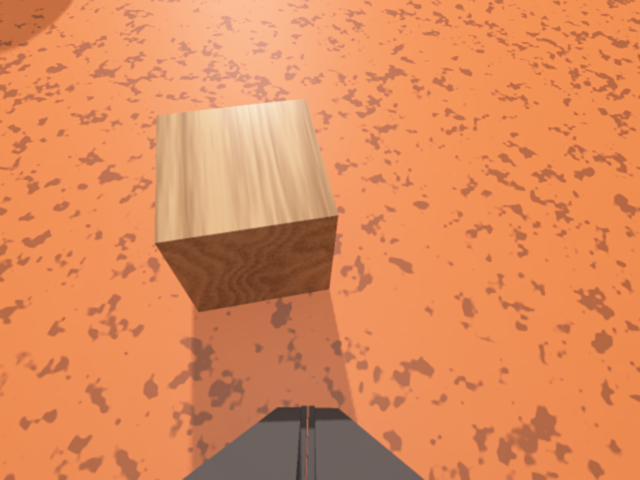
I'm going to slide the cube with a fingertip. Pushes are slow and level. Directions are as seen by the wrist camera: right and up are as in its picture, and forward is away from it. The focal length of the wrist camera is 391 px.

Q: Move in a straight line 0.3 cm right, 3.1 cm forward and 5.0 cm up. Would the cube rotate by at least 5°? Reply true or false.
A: true

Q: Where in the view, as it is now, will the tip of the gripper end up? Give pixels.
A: [321, 208]
